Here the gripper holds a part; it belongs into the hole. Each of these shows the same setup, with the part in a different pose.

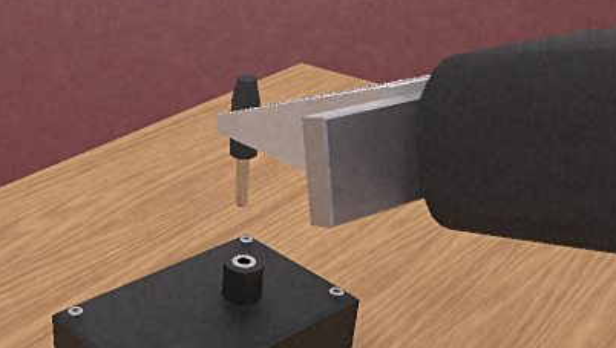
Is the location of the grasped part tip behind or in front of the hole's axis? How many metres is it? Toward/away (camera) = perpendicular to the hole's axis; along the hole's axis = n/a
0.0013 m in front

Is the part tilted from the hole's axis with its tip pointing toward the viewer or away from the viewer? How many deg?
4° away

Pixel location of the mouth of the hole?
(244, 261)

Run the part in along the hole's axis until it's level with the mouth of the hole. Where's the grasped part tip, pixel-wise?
(237, 262)

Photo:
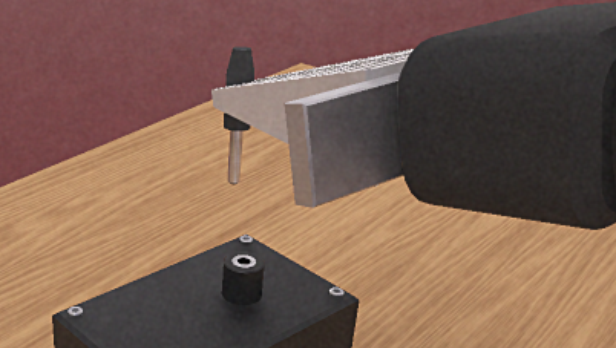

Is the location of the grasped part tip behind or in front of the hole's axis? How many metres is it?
0.0046 m behind

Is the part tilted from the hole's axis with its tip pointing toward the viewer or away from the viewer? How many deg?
6° toward

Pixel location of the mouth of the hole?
(244, 261)

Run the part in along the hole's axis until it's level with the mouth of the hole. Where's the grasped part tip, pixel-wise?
(229, 252)

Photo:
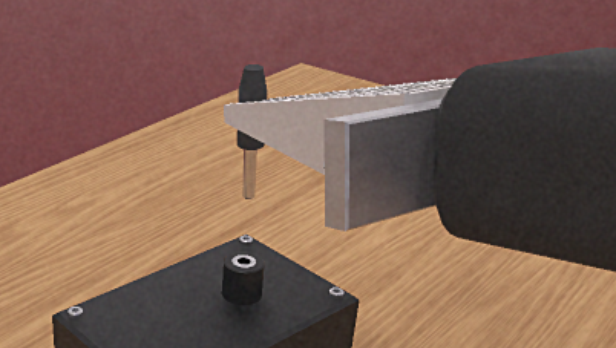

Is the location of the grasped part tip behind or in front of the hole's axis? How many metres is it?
0.0001 m behind

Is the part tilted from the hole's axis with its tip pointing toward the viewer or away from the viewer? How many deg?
1° away

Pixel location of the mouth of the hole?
(244, 261)

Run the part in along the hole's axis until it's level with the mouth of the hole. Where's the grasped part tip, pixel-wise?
(243, 261)

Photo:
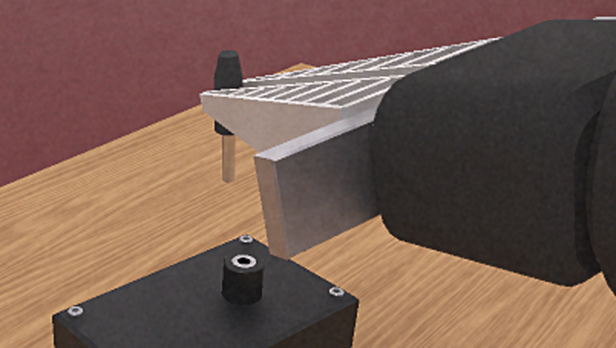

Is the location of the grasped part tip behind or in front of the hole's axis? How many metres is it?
0.0033 m behind

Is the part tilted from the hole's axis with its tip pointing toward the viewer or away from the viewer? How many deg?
5° away

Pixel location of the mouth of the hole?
(244, 261)

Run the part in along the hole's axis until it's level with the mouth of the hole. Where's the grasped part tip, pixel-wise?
(224, 254)

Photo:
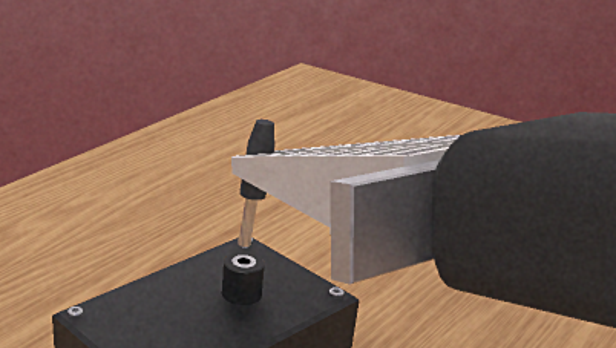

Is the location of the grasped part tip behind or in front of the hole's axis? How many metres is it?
0.0017 m behind

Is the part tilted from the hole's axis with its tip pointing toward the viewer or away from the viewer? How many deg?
4° toward

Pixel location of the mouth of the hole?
(244, 261)

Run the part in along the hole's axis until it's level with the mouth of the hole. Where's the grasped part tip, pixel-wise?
(242, 258)

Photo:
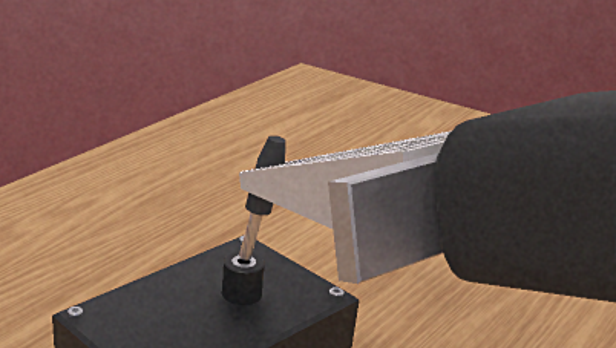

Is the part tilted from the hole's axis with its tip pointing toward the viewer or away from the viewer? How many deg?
3° toward

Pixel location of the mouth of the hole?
(244, 261)

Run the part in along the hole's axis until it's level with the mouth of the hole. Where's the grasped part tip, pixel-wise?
(244, 261)

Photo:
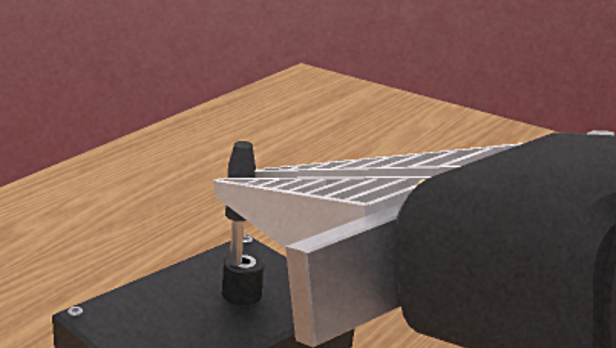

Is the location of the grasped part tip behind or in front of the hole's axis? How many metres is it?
0.0025 m in front

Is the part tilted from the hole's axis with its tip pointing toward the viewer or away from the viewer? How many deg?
0°

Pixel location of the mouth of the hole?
(244, 261)

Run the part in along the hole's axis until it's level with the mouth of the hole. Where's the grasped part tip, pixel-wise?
(235, 264)

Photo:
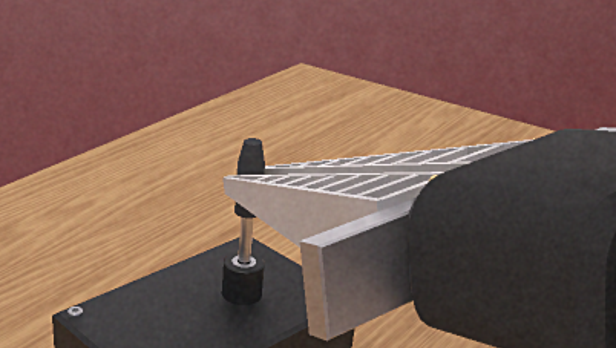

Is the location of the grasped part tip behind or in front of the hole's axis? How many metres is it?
0.0000 m

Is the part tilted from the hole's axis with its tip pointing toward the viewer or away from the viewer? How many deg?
0°

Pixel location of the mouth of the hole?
(244, 261)

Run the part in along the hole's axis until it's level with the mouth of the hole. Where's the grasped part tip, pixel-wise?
(244, 261)
